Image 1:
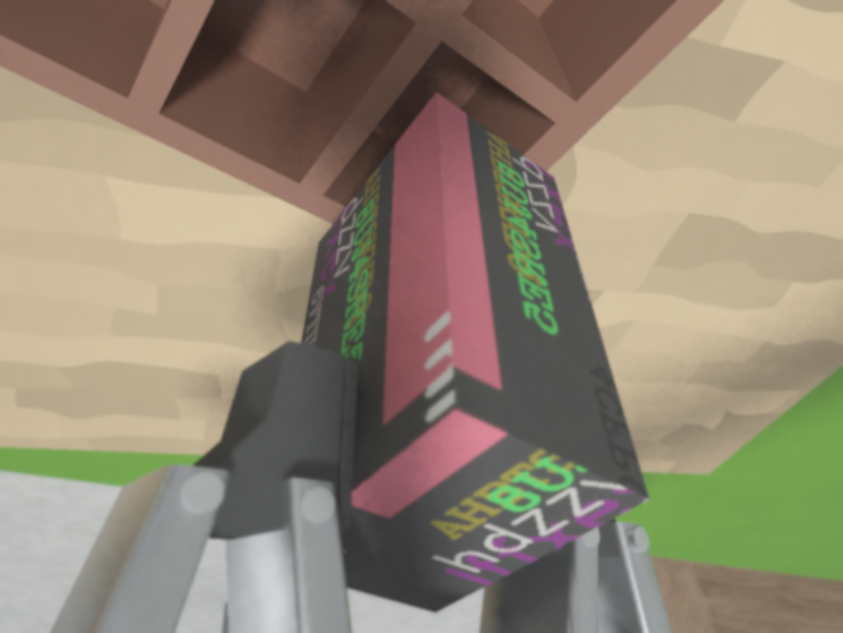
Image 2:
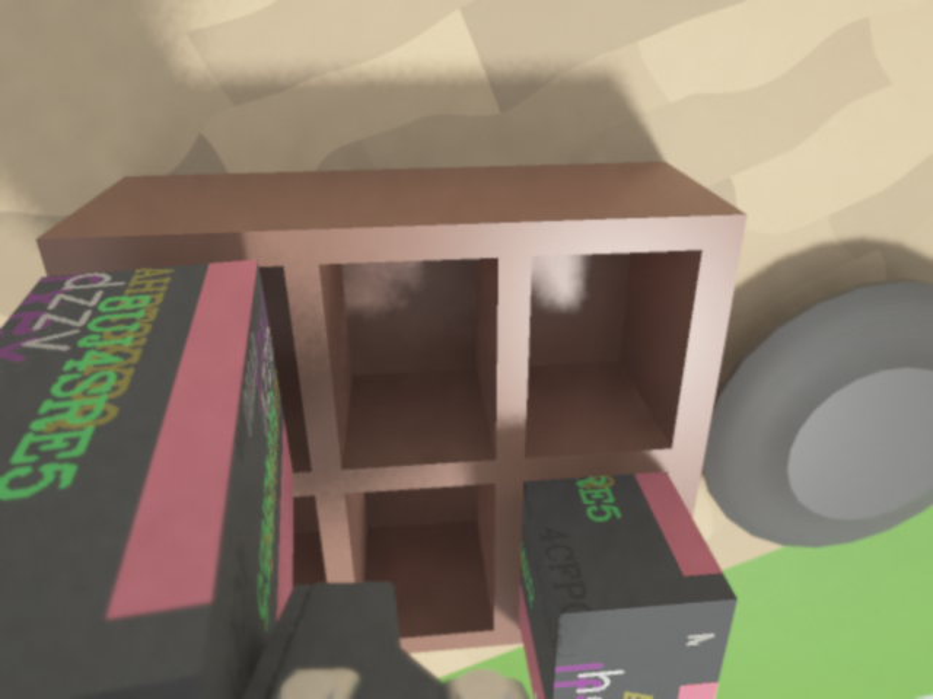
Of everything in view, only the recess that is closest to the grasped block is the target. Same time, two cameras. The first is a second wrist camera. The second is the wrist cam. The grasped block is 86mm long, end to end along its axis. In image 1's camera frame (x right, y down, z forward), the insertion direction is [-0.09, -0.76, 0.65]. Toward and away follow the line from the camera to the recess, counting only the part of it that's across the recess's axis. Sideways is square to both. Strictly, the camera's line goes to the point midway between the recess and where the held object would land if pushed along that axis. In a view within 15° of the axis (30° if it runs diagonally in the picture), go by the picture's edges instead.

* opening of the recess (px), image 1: [435, 160]
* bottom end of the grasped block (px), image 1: [431, 211]
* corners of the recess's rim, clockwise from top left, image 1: [441, 40], [555, 122], [430, 249], [322, 195]
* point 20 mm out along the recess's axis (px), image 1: [443, 210]
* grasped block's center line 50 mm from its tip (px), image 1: [437, 359]
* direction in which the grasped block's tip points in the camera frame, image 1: [-0.02, -0.69, 0.72]
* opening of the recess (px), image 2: [212, 381]
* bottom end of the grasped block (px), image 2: [182, 388]
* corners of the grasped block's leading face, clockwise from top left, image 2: [41, 276], [257, 259], [293, 477], [115, 502]
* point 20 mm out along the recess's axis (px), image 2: [188, 434]
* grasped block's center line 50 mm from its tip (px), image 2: [128, 586]
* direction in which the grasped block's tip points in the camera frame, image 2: [-0.21, -0.48, 0.85]
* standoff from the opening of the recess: 13 mm
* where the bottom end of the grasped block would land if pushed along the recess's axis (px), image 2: [198, 357]
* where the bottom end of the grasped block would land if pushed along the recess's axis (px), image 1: [427, 179]
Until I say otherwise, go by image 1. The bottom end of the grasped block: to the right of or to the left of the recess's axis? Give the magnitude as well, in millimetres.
left, 3 mm
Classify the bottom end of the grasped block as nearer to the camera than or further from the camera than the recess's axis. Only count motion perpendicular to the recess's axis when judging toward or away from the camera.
further
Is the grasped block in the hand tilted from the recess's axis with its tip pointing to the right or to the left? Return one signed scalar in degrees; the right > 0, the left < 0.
3
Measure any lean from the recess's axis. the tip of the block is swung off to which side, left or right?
right
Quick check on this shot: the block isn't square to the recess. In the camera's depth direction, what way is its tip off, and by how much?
Away from the camera, 6°
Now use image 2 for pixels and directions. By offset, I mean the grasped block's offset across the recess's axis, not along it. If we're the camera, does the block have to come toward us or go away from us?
away from us
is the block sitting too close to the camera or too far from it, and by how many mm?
too close to the camera, 4 mm
